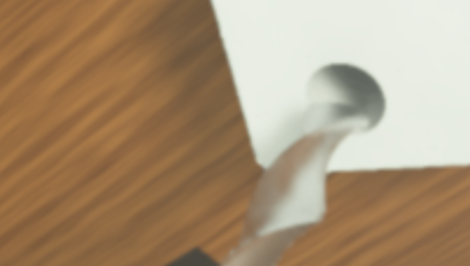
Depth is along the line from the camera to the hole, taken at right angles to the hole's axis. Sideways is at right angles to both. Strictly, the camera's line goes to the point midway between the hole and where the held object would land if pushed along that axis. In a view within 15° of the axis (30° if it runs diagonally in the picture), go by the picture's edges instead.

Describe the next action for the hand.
It's lined up and straight, so push it straight in.
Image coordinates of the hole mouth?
[345, 99]
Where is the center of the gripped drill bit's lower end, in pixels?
[336, 115]
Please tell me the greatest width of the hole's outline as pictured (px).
84
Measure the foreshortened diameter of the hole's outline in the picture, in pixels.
70
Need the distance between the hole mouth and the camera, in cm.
19.7 cm
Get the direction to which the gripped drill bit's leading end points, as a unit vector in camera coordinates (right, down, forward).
[0.17, -0.42, 0.89]
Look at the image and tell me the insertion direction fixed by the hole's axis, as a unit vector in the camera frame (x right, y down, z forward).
[0.17, -0.42, 0.89]
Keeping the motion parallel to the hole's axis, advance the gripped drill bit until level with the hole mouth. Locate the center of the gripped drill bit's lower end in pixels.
[345, 99]
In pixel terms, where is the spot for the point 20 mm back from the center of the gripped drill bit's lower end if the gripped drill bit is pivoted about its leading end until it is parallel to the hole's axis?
[298, 185]
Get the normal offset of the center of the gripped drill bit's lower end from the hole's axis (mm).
0
